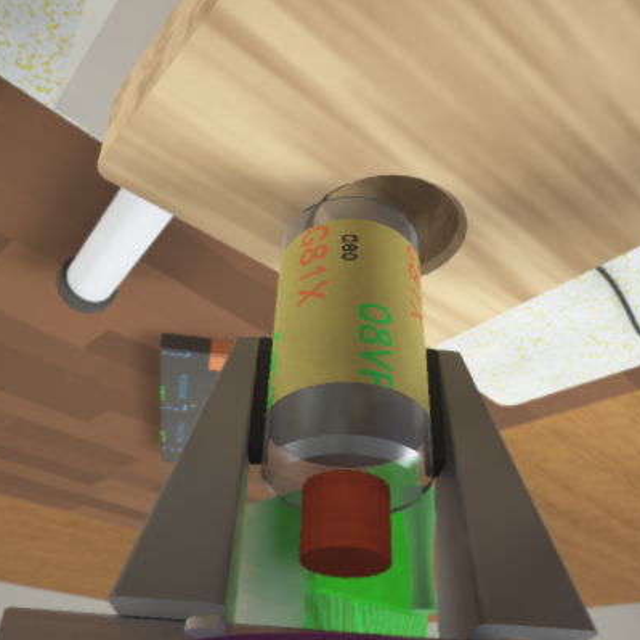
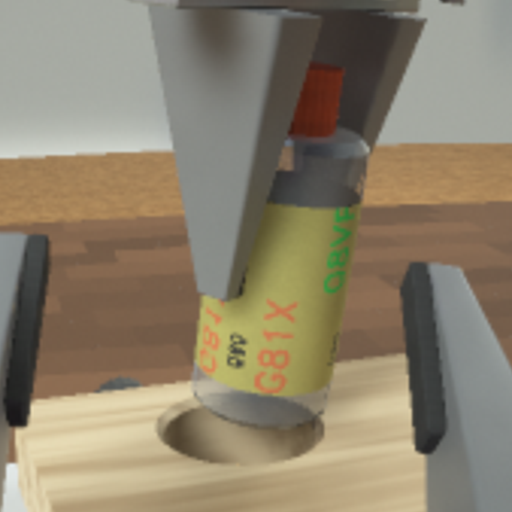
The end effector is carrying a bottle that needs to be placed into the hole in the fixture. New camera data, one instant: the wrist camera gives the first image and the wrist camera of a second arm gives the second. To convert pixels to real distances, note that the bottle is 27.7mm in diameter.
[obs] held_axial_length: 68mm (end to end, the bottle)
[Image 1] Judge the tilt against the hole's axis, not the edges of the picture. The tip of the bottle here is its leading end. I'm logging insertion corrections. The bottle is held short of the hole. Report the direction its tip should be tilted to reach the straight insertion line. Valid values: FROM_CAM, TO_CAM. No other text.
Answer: TO_CAM
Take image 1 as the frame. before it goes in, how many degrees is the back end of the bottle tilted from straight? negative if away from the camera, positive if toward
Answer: +7°
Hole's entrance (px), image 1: (384, 235)
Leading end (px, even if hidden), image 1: (349, 243)
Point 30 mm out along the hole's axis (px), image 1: (389, 359)
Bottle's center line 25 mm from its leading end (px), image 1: (348, 337)
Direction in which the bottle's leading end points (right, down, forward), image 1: [0.06, -0.82, 0.57]
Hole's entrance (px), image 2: (240, 426)
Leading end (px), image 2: (258, 401)
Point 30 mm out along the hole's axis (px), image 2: (243, 280)
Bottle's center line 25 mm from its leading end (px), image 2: (275, 285)
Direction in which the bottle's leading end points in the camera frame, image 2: [-0.09, 0.92, 0.37]
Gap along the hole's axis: 2.4 mm
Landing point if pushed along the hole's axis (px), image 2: (257, 412)
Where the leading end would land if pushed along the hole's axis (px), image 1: (349, 234)
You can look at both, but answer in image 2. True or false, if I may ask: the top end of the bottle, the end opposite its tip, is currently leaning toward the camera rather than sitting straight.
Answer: True
